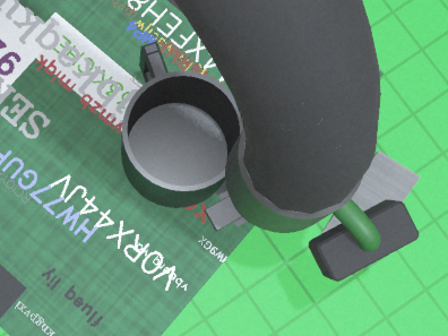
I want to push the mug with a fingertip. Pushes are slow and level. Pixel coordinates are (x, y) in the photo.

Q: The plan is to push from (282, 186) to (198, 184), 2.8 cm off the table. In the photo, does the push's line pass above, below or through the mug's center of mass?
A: Below it

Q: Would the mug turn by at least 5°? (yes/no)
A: yes
